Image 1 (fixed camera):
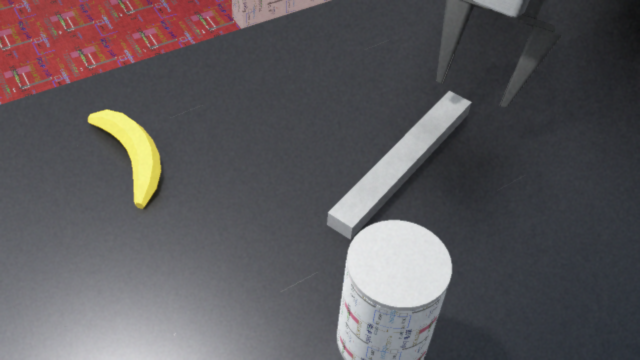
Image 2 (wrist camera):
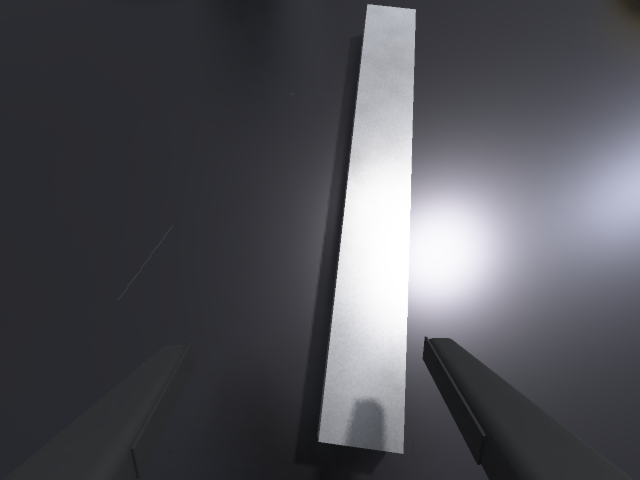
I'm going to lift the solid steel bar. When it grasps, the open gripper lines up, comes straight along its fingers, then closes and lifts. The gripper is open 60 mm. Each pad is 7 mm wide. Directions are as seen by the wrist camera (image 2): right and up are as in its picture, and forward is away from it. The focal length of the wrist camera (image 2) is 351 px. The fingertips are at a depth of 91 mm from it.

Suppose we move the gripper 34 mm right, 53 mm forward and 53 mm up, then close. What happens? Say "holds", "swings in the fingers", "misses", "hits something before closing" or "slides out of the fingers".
misses

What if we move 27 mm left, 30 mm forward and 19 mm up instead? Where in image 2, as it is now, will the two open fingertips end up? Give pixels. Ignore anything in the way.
(146, 268) and (321, 265)

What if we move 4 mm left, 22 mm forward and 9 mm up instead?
(204, 304) and (390, 300)

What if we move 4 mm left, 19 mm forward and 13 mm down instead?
(201, 375) and (391, 369)
